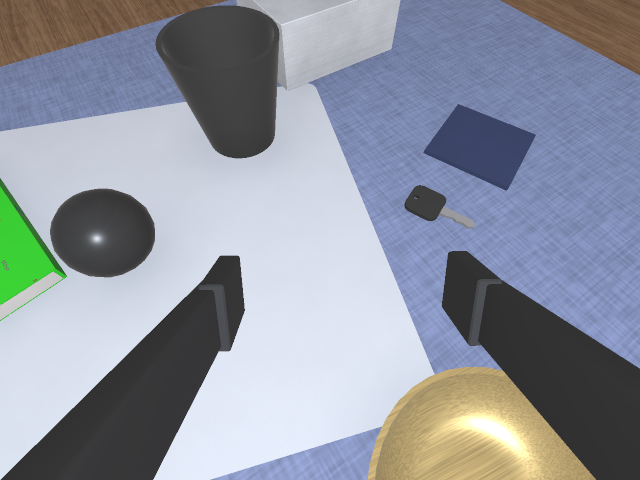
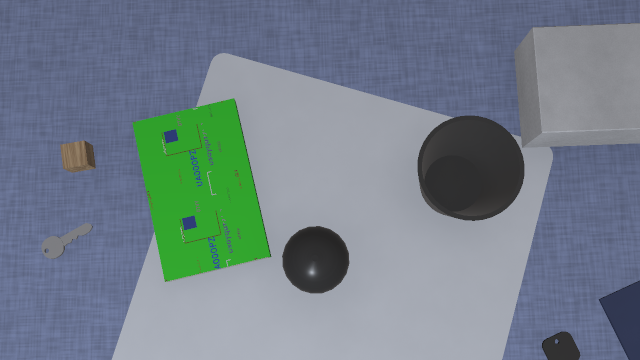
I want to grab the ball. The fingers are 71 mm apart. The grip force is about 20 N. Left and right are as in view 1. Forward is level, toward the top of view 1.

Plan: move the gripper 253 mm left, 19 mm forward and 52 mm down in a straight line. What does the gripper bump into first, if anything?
Nothing
